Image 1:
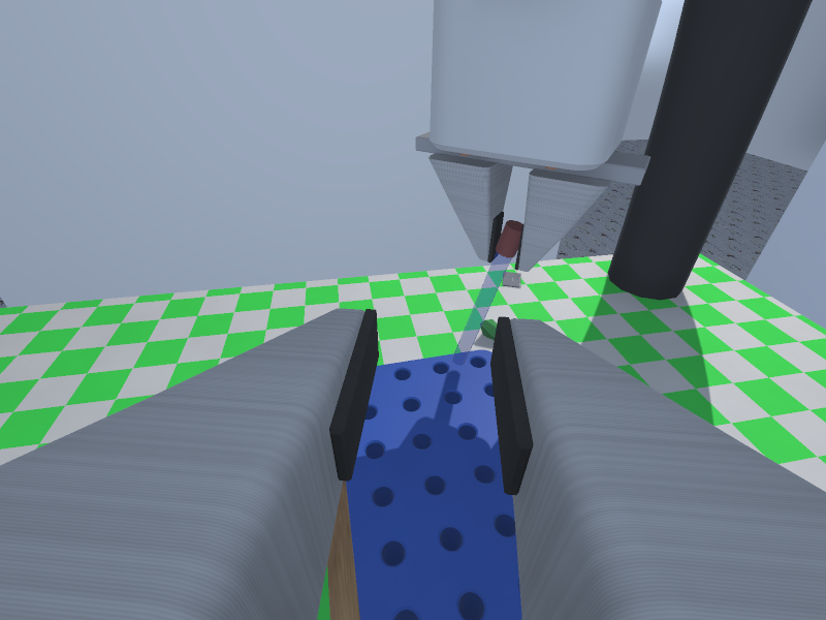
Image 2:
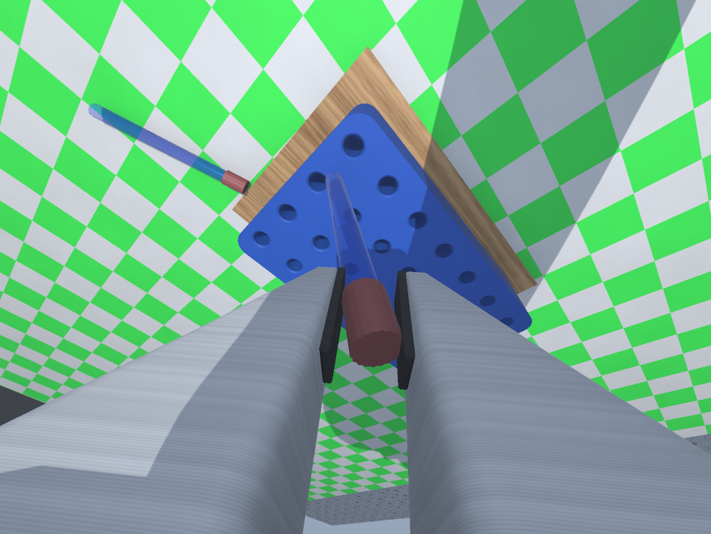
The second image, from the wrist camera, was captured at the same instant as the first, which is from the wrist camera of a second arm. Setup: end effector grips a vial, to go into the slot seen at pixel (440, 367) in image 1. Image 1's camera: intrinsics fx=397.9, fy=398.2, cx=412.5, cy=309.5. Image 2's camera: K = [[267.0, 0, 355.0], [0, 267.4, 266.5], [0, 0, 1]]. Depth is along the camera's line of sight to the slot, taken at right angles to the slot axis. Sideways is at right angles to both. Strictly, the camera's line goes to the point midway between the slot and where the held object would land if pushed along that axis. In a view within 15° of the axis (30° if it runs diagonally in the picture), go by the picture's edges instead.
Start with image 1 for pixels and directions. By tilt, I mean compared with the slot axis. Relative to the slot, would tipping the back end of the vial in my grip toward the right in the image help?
No
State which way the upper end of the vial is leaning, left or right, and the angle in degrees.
Right, 12 degrees
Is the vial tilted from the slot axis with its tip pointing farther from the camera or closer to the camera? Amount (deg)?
farther, 5°
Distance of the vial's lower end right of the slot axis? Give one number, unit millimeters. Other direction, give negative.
10.6
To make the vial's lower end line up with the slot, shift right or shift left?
left
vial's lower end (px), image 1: (458, 360)
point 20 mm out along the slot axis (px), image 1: (442, 343)
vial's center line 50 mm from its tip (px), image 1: (484, 300)
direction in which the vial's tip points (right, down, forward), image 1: [-0.21, 0.73, 0.65]
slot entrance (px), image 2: (317, 182)
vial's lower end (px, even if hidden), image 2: (334, 180)
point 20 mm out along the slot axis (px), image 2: (308, 197)
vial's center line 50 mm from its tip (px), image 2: (346, 229)
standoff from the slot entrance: 7.3 mm
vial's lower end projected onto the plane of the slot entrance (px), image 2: (336, 175)
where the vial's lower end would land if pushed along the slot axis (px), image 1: (457, 369)
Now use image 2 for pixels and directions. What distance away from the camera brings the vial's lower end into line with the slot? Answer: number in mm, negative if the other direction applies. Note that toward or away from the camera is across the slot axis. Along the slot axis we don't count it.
8.5
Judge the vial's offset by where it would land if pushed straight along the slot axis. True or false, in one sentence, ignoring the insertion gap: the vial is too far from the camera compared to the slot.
False, it is not too far from the camera.
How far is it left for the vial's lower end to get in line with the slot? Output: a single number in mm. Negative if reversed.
6.4
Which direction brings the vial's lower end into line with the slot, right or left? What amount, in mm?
left, 6.4 mm
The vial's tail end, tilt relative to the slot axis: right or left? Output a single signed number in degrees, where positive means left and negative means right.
-11
